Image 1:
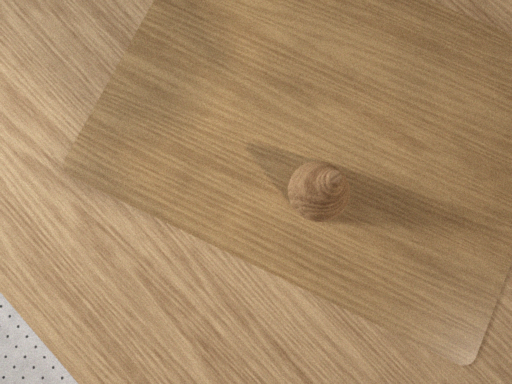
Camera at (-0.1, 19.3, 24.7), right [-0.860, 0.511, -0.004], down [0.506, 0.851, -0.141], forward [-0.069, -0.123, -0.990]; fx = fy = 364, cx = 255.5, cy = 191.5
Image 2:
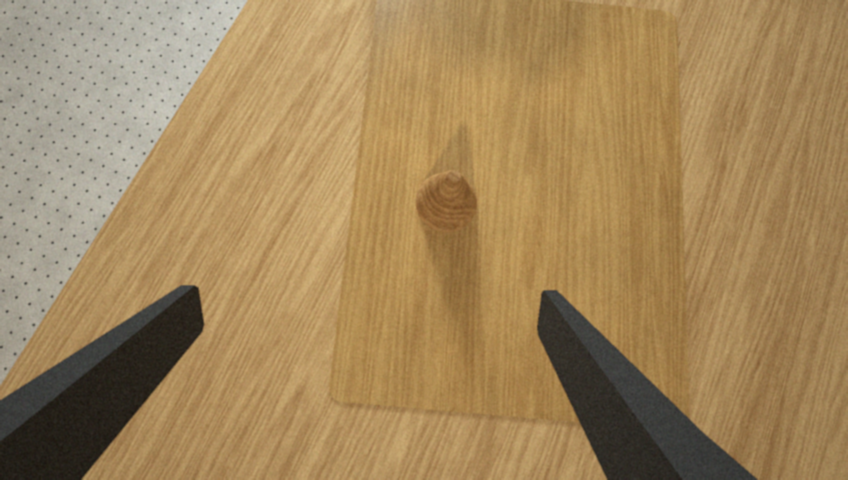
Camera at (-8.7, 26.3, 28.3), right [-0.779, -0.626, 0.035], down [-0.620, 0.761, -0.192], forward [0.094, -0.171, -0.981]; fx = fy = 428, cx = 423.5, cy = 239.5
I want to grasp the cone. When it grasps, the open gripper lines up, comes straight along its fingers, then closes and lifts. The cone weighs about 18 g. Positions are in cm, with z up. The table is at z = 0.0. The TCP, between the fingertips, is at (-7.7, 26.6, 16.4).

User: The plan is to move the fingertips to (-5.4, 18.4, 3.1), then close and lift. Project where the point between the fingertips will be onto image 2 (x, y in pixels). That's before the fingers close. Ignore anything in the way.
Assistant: (449, 187)

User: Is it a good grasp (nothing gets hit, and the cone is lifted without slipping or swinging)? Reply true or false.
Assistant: true

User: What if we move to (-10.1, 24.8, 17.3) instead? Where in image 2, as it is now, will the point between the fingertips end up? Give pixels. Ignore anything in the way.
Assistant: (490, 310)
